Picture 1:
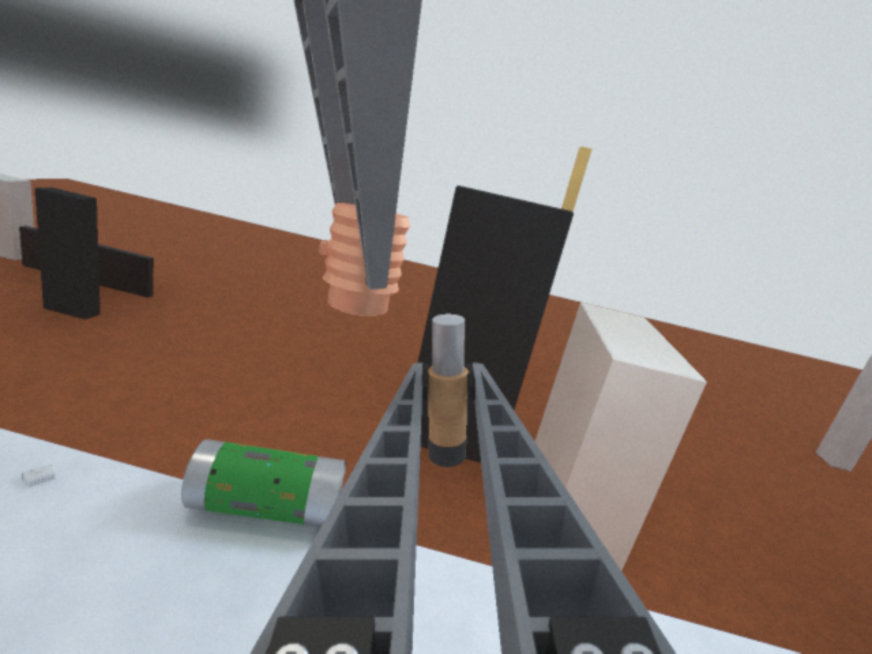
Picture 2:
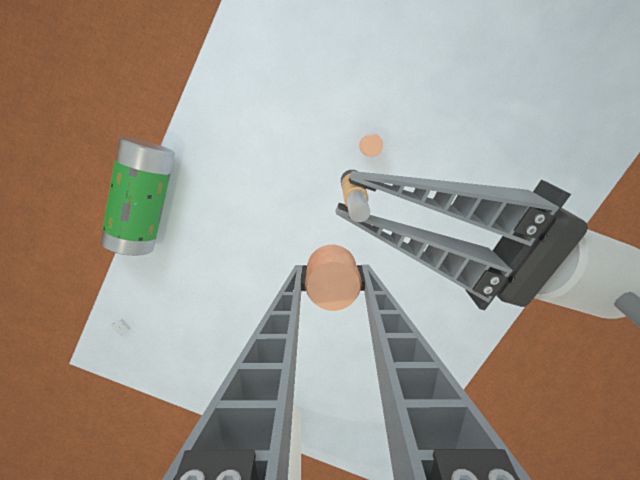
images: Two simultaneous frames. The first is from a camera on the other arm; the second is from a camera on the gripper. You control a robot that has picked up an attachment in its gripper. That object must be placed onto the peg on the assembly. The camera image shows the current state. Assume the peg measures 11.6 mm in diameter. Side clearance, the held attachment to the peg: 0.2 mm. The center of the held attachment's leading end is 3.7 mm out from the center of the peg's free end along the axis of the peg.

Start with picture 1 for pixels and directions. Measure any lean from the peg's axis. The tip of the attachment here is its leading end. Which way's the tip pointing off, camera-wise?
Toward the camera.

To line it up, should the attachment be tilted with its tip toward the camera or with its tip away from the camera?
Tilt it 3° with its tip away from the camera.

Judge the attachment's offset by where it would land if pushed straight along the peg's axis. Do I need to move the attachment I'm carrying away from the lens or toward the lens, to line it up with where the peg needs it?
I need to move it toward the lens.

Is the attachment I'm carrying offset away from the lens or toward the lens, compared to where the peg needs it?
It's offset away from the lens.

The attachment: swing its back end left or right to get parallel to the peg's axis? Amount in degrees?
left, 12 degrees

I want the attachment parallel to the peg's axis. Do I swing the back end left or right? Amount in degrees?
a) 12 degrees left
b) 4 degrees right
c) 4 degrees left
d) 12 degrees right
a
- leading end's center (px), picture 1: (357, 306)
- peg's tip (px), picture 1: (448, 319)
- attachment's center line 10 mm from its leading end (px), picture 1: (361, 280)
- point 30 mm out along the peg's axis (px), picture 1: (449, 235)
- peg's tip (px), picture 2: (359, 212)
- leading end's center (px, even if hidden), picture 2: (331, 263)
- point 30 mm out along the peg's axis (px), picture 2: (366, 237)
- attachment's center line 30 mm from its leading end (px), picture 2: (333, 283)
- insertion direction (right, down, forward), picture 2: [0.00, -0.45, 0.89]
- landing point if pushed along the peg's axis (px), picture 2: (330, 259)
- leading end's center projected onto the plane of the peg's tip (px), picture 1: (358, 316)
